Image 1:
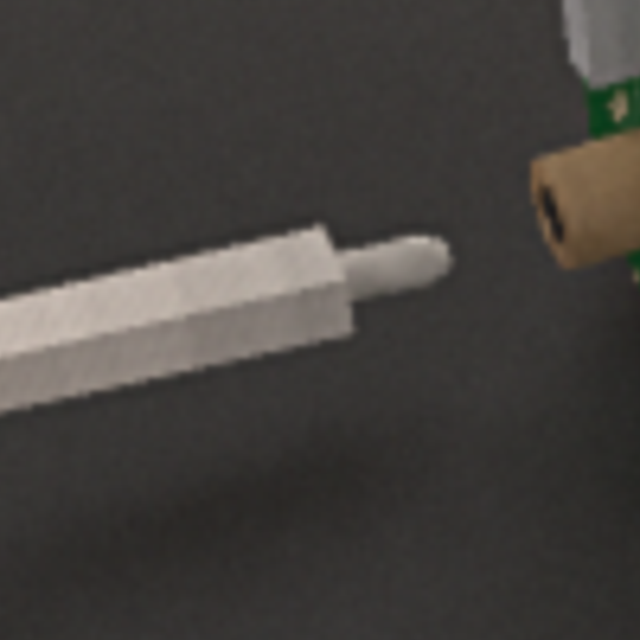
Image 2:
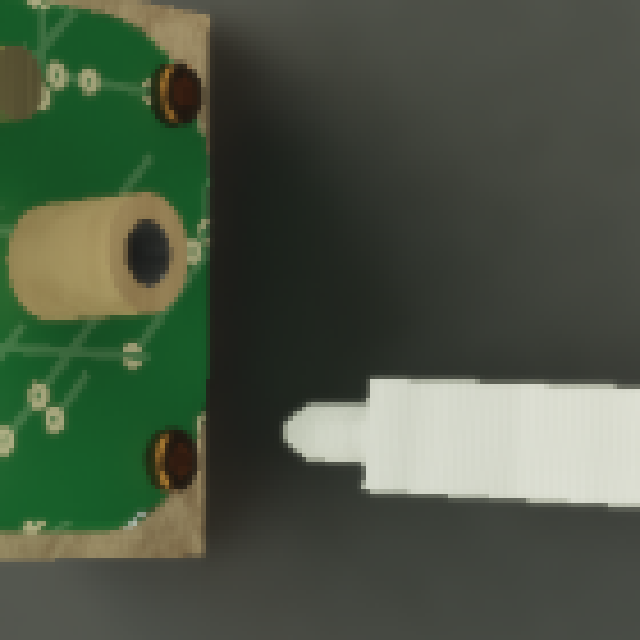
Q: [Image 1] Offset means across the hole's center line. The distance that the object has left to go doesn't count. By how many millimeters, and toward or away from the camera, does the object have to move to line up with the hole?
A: 15 mm toward the camera.
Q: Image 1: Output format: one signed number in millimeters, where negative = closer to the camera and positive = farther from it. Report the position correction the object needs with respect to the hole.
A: -15
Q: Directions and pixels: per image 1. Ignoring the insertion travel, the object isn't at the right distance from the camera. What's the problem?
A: It's too far from the camera.
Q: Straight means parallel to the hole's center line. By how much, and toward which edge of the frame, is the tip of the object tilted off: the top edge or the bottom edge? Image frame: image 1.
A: 4° toward the bottom edge
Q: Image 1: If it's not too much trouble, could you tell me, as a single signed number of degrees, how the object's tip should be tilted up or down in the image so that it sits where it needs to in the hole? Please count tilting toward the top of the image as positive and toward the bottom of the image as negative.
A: +4°
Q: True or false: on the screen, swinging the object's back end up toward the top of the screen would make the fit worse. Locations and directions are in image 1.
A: True
